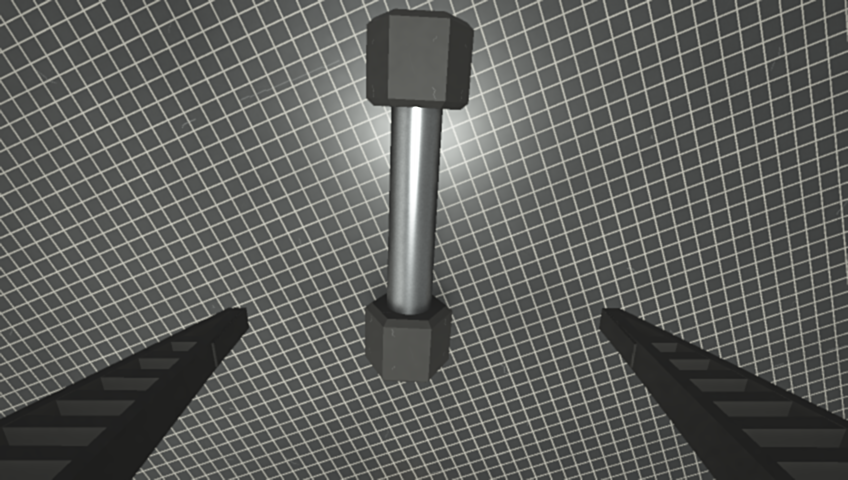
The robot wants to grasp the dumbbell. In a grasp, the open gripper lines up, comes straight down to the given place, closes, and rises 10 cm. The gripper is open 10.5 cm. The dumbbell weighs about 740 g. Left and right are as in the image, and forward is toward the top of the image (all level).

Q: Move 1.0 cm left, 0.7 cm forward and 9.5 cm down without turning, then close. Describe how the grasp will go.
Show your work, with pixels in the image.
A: Open fingertips: (303, 215) and (506, 215)
Their height above the table: 1.3 cm
Way in: clear.
The fingers overlap it by 1.9 cm from their tips.
Width at the pads: 2.3 cm
Once gripped, the pads press on it head-on.
Weight: about 740 g
Center of mass: (412, 213), 0.3 cm horizontally from the middle of where it's gripped
The pads can hold that.
Answer: It's held firmly, and lifts cleanly.

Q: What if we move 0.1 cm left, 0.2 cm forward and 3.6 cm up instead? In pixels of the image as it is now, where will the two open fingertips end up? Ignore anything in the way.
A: (170, 392) and (666, 393)

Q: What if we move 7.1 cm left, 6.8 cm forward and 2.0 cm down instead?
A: (3, 77) and (359, 78)

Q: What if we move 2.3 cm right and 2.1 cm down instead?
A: (340, 287) and (641, 288)

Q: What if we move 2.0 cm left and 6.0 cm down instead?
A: (260, 250) and (498, 251)

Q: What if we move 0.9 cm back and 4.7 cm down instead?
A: (298, 281) and (550, 281)

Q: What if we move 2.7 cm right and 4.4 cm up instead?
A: (294, 430) and (839, 431)

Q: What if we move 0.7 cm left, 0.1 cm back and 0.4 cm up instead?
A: (218, 327) and (581, 327)

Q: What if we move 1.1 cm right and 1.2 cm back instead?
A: (287, 351) and (630, 351)
